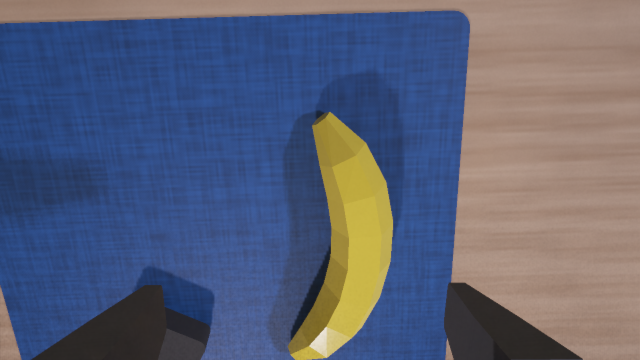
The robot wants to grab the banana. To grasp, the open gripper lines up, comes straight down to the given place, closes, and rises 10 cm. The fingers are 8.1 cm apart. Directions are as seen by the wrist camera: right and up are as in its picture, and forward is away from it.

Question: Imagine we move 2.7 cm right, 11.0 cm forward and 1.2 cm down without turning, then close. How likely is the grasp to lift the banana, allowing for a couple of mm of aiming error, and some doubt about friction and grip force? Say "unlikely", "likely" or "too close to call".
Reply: unlikely

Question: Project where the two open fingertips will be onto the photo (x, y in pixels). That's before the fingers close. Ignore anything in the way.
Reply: (286, 276) and (446, 275)
